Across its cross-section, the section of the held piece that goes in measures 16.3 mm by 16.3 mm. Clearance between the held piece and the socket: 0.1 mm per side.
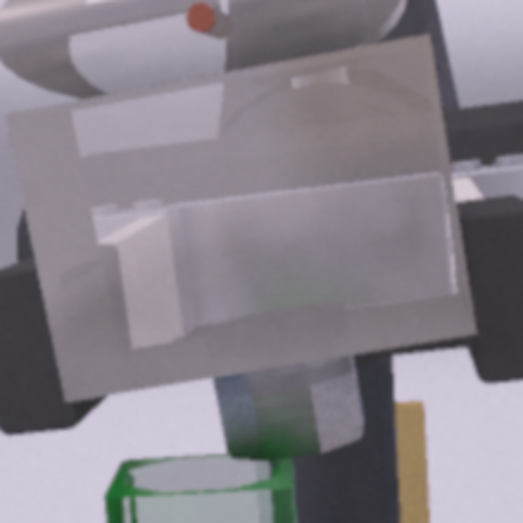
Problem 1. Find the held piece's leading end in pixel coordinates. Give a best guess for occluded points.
[297, 442]
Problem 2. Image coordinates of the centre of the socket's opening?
[202, 473]
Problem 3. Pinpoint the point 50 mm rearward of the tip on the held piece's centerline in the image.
[220, 18]
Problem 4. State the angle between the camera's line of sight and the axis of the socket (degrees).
78°
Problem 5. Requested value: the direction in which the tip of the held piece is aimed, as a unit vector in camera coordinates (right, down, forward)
[0.18, 0.96, 0.20]
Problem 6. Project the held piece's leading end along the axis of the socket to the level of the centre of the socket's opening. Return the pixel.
[297, 452]
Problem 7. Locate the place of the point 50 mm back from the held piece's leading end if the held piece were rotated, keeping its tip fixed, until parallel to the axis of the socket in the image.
[272, 12]
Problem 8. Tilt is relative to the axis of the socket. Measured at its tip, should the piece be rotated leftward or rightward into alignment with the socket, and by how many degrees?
Leftward, 7°
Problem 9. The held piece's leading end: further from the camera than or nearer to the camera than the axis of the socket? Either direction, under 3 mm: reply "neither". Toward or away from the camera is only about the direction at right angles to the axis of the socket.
Further
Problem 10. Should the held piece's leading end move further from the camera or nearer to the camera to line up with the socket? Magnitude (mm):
Nearer, 8.4 mm
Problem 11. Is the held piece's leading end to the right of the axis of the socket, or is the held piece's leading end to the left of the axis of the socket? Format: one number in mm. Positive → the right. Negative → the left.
11.3
